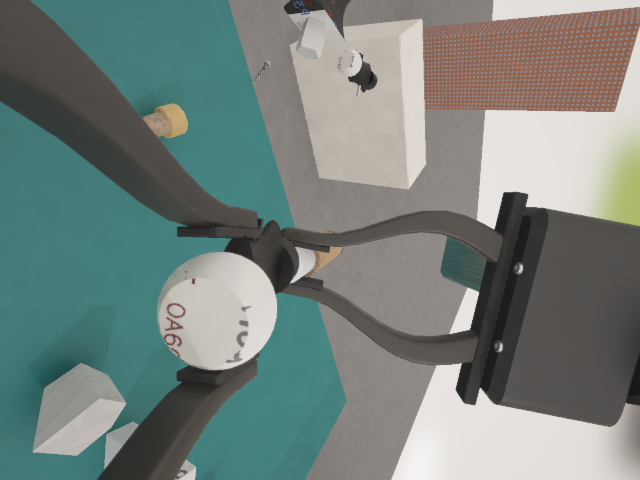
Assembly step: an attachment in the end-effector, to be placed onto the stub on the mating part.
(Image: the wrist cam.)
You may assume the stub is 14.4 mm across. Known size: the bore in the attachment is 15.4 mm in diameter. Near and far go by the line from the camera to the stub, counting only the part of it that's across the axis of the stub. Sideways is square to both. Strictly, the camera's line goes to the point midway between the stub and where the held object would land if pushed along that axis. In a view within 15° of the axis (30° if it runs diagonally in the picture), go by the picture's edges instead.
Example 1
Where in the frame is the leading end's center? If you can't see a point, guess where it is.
(273, 261)
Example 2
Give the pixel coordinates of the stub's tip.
(284, 267)
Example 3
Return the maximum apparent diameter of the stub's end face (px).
26 px
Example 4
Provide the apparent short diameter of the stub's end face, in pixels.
24 px
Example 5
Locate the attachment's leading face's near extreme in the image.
(297, 250)
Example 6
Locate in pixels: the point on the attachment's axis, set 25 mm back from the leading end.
(255, 277)
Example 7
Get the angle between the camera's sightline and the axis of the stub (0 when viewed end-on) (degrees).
18 degrees
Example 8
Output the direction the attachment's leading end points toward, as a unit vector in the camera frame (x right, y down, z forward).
[0.12, -0.16, 0.98]
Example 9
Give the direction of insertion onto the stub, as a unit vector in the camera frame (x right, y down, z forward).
[0.19, -0.08, 0.98]
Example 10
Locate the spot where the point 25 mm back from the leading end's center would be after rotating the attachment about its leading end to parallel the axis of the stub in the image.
(249, 270)
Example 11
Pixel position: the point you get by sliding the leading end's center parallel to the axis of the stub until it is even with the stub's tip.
(282, 257)
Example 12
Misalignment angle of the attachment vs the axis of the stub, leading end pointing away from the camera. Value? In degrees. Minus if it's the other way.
2
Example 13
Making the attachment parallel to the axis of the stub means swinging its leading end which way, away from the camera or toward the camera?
toward
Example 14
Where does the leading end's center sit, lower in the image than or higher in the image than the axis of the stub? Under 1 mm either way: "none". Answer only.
higher
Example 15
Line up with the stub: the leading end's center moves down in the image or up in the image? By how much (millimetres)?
down, 4 mm
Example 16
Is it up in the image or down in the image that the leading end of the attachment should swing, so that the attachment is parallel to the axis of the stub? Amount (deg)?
down, 6 degrees
